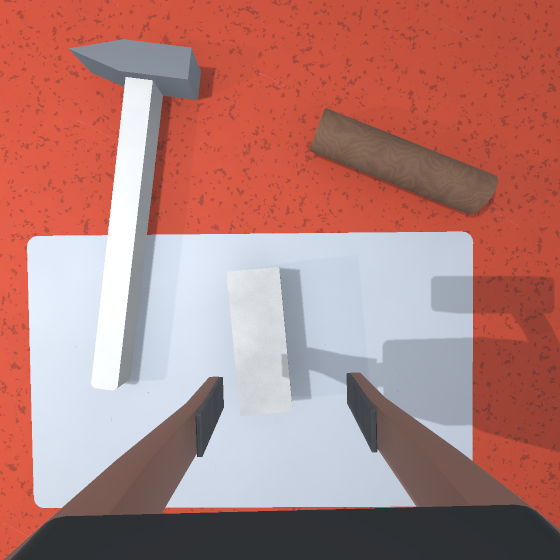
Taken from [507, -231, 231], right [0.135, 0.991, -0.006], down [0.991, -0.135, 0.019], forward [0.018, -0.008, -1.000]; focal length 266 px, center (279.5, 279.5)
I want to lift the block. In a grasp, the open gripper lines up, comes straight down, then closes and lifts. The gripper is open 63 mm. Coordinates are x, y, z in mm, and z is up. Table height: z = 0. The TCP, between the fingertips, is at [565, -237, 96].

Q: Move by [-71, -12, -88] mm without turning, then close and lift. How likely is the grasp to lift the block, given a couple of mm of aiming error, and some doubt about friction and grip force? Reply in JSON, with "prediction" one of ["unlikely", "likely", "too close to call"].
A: {"prediction": "too close to call"}

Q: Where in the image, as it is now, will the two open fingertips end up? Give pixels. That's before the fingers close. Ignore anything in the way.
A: [220, 265] and [295, 262]

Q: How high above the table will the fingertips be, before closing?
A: 9 mm

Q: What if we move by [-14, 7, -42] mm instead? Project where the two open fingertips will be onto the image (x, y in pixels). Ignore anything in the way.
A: [244, 342] and [338, 339]

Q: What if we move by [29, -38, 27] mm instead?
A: [128, 502] and [280, 498]

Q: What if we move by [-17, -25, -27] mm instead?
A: [189, 351] and [292, 348]

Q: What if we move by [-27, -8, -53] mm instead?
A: [223, 324] and [312, 321]
